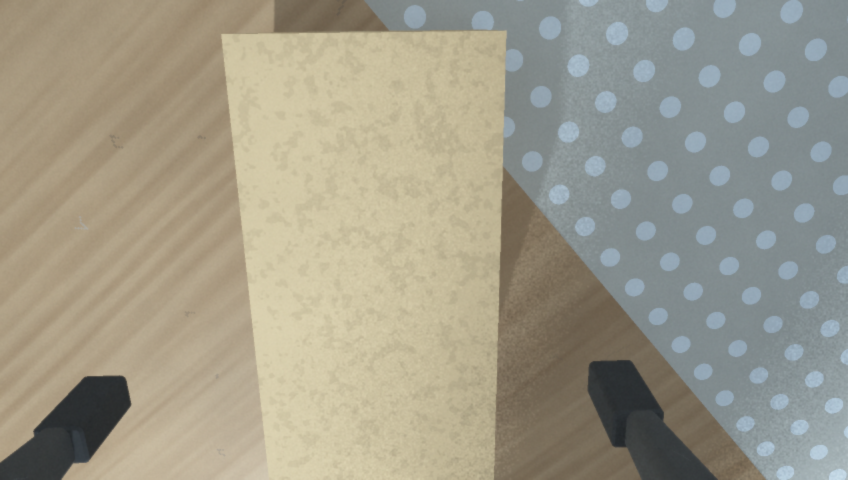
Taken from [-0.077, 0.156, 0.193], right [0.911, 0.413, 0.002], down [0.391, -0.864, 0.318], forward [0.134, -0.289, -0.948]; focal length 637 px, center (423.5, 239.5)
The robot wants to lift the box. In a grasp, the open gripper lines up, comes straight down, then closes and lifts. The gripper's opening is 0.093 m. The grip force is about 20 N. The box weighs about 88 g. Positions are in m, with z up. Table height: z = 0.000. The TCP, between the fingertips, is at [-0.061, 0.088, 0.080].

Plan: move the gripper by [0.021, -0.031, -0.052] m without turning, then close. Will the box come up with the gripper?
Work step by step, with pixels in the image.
Open fingertips: [244, 402] and [555, 393]
Their height above the table: 0.027 m
Way in: clear.
The fingers overlap it by 0.023 m from their tips.
Width at the pads: 0.060 m
Once gripped, the pads press on it head-on.
Weight: about 88 g
Center of mass: [380, 249], 0.047 m horizontally from the middle of where it's gripped
The pads can hold that.
Answer: Yes

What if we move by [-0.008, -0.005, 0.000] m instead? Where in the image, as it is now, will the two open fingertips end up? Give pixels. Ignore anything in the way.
[85, 396] and [541, 382]

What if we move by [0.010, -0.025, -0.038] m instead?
[199, 402] and [540, 392]

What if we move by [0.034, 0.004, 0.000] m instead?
[291, 435] and [737, 422]

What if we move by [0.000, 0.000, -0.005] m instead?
[140, 377] and [581, 364]
